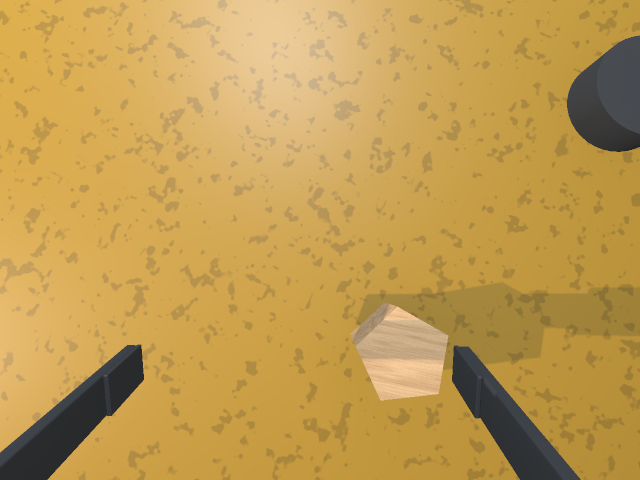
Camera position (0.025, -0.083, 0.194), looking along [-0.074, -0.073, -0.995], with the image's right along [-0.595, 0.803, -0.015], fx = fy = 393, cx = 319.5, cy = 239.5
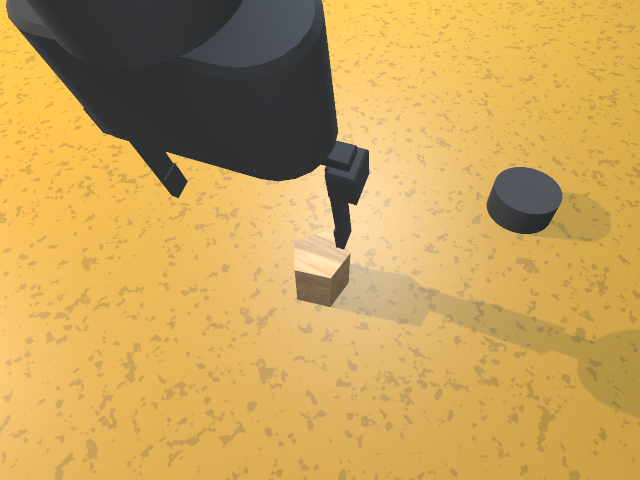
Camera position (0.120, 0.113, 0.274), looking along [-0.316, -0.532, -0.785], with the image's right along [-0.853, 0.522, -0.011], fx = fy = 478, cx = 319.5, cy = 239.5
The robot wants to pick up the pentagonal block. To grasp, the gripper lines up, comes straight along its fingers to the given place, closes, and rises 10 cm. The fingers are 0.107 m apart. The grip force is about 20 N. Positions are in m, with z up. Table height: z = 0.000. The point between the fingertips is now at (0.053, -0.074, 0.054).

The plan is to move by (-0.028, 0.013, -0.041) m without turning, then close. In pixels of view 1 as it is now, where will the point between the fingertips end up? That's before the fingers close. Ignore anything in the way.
(363, 311)

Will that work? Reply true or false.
true

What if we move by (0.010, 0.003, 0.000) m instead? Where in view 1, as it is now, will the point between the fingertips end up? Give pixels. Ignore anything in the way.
(286, 390)

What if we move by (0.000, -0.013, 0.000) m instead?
(265, 339)

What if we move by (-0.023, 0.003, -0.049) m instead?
(339, 304)

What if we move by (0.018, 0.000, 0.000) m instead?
(266, 405)

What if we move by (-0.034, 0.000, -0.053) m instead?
(347, 282)

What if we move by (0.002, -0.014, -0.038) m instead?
(274, 329)
